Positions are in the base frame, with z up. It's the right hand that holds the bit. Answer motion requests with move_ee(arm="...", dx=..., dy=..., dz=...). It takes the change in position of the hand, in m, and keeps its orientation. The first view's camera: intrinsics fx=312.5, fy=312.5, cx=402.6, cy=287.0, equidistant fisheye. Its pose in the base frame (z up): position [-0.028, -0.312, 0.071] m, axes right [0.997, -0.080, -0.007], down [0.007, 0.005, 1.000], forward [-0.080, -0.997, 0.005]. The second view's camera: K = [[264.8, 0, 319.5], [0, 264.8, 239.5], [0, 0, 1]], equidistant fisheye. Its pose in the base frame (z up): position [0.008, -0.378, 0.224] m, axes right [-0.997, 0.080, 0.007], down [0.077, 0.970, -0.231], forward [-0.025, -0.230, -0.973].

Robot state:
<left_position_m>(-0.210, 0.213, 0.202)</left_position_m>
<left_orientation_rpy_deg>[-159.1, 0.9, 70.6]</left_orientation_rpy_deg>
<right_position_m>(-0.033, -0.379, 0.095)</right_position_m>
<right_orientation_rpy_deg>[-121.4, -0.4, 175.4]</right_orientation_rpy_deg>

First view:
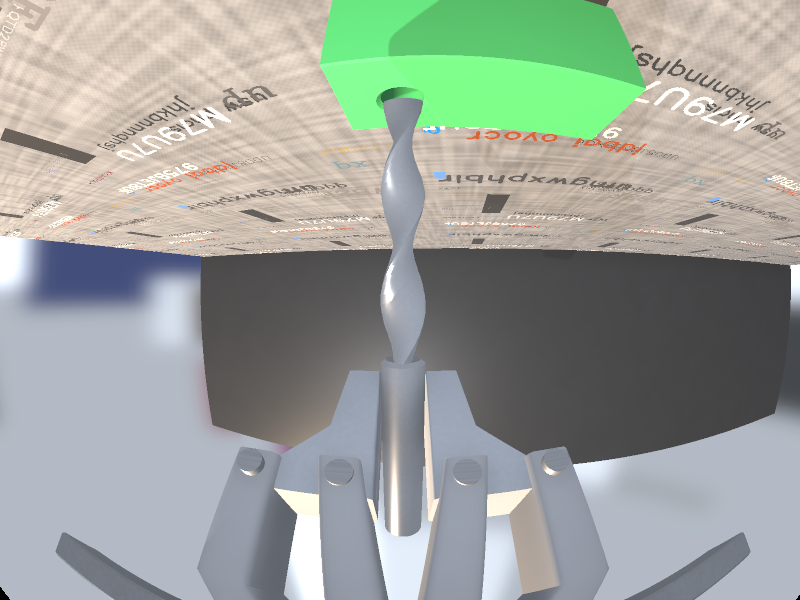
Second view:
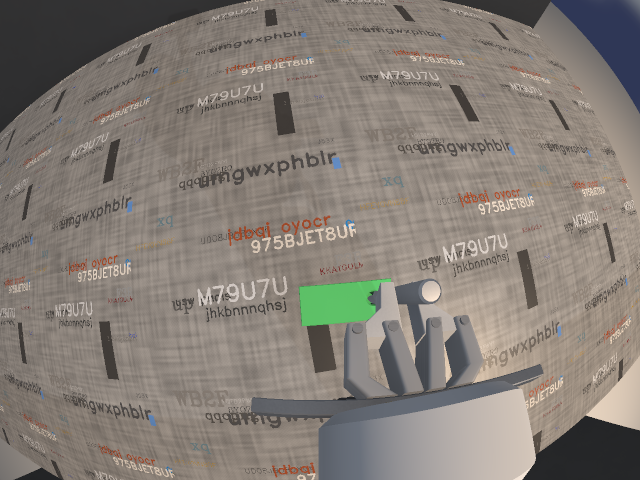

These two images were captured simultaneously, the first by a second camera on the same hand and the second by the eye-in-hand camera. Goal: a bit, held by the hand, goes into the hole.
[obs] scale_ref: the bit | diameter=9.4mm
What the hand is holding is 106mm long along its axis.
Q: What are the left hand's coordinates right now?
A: (-0.210, 0.213, 0.202)

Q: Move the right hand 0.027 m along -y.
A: move_ee(arm="right", dx=0.000, dy=-0.027, dz=0.000)

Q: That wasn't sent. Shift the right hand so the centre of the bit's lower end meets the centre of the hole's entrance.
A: move_ee(arm="right", dx=0.000, dy=0.000, dz=0.000)
